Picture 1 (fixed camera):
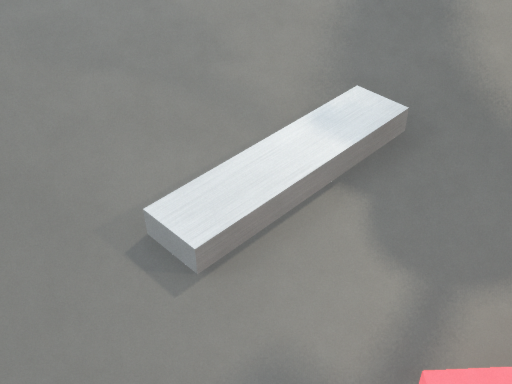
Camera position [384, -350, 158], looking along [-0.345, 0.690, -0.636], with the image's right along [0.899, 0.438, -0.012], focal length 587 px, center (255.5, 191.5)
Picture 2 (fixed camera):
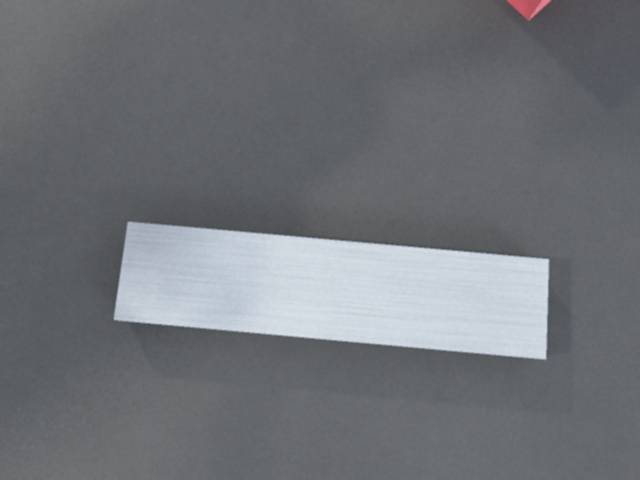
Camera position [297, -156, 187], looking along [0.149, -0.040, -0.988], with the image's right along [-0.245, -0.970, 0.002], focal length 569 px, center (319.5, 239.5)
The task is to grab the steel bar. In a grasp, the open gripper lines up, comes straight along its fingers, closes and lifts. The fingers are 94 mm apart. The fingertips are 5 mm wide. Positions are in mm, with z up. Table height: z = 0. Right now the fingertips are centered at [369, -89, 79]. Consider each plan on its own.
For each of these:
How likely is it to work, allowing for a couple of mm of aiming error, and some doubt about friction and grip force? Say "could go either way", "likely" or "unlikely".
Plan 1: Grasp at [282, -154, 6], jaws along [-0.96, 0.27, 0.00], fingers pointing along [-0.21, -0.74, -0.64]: likely
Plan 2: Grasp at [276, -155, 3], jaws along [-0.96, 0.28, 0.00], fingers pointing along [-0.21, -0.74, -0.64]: could go either way
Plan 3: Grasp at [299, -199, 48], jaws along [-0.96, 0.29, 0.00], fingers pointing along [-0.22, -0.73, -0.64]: unlikely
